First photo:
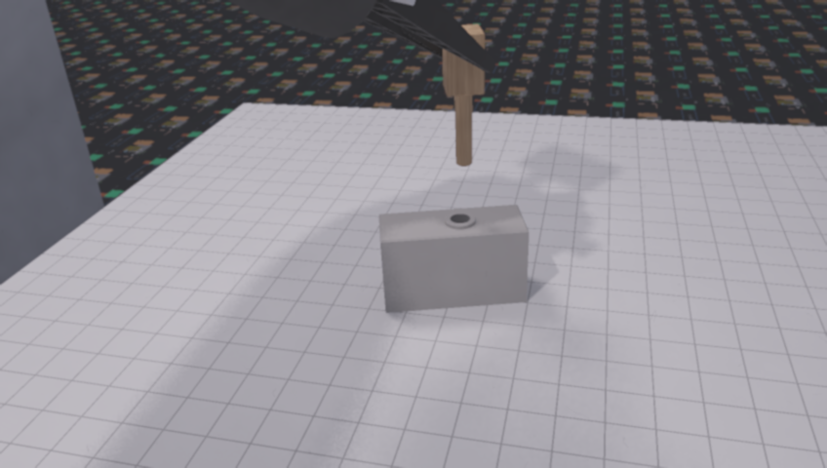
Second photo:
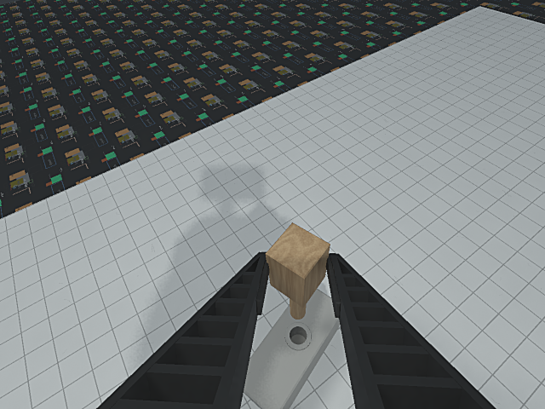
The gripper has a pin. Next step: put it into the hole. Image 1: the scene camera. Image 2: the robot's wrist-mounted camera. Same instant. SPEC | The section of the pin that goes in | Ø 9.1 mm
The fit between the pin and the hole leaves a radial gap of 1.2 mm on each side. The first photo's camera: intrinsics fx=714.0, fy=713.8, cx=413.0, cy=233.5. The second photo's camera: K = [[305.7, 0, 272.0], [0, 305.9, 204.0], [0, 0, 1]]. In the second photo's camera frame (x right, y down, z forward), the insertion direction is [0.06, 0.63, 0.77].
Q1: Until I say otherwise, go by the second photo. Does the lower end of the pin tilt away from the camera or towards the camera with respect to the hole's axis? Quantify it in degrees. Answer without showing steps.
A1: 0°
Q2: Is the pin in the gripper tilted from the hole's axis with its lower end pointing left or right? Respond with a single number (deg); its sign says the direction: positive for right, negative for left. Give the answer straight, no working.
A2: 0
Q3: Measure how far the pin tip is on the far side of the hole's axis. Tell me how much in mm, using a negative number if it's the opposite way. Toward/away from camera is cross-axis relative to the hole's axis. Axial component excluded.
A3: 3.7
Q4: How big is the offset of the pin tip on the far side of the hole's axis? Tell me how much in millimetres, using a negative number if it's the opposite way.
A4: 3.7
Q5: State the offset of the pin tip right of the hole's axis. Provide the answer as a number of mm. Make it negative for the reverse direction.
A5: -0.3
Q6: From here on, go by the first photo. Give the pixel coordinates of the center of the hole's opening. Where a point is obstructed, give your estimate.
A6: [460, 218]
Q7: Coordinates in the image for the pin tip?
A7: [464, 163]
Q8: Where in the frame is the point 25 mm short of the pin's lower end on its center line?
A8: [463, 120]
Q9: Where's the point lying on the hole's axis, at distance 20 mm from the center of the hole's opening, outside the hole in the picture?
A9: [459, 186]
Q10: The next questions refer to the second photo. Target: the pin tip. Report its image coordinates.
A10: [297, 312]
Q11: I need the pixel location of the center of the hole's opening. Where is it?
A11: [298, 335]
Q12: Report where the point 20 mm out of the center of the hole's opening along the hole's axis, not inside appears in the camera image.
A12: [298, 325]
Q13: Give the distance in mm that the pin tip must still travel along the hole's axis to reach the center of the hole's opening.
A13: 32.1 mm
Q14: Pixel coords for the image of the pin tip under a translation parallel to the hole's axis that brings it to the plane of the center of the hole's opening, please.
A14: [297, 329]
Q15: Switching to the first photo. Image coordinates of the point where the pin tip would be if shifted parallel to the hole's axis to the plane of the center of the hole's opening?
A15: [464, 216]
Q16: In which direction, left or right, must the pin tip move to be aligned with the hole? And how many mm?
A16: 2.6 mm left
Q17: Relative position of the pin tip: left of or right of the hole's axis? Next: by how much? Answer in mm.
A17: 2.6 mm right
